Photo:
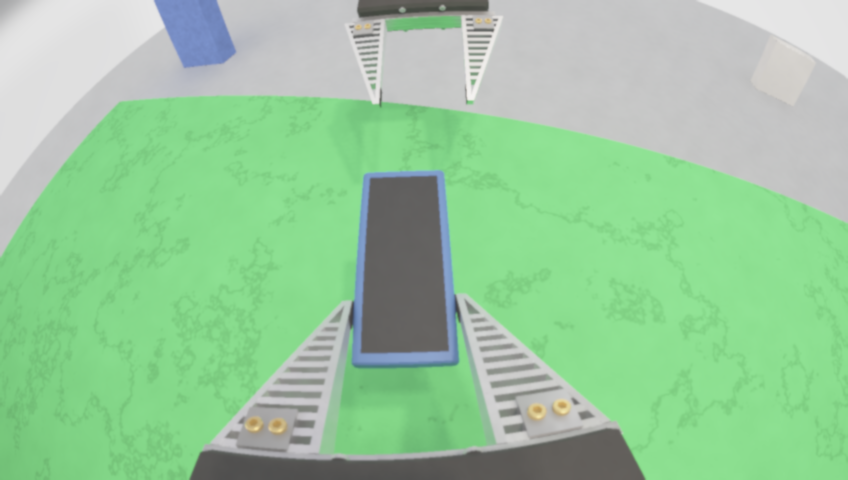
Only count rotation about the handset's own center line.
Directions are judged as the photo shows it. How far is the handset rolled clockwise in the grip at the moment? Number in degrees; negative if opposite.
0
